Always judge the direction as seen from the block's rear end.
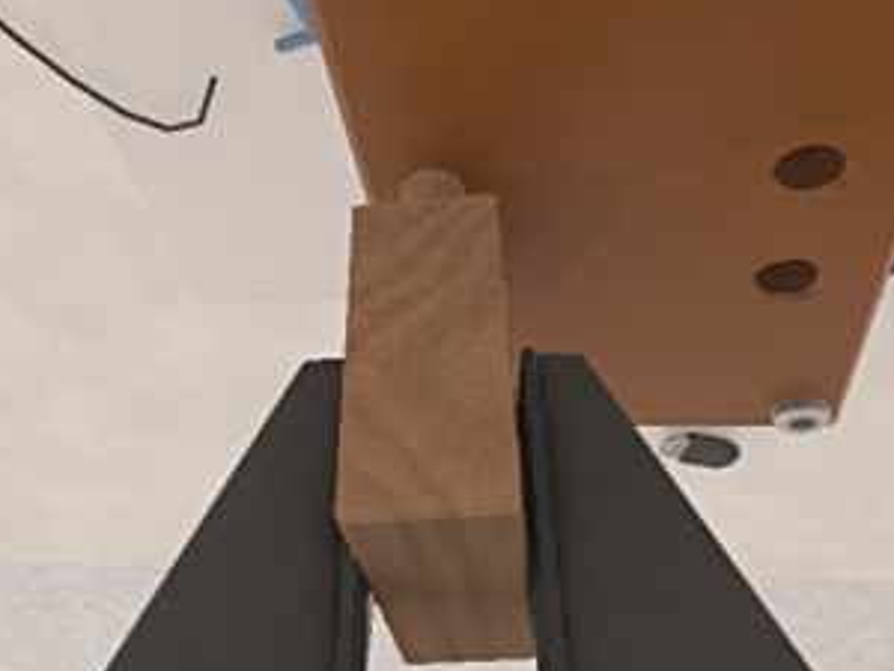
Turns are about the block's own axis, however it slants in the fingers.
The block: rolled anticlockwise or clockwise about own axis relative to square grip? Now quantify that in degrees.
Anticlockwise, 5 deg
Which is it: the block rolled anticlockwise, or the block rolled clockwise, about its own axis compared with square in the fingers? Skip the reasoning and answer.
Anticlockwise
